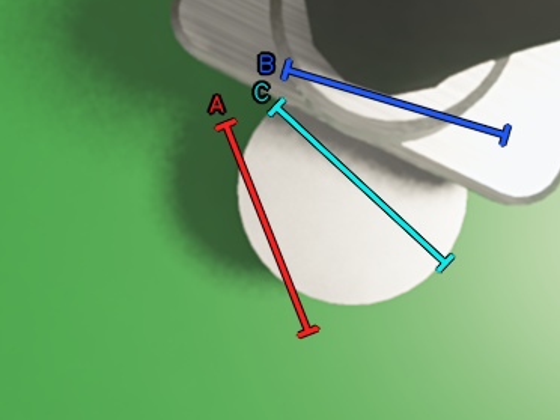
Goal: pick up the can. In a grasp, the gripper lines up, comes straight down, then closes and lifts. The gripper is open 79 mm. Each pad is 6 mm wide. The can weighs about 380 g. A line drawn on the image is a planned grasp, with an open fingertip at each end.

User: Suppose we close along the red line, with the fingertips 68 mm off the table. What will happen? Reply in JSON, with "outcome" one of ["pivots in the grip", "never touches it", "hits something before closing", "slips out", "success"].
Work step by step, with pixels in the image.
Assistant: Open fingertips: (225, 124) and (308, 331)
Way in: clear.
The fingers overlap it by 42 mm from their tips.
They meet a corner or a slope.
That's too steep for friction to hold.
Answer: {"outcome": "slips out"}
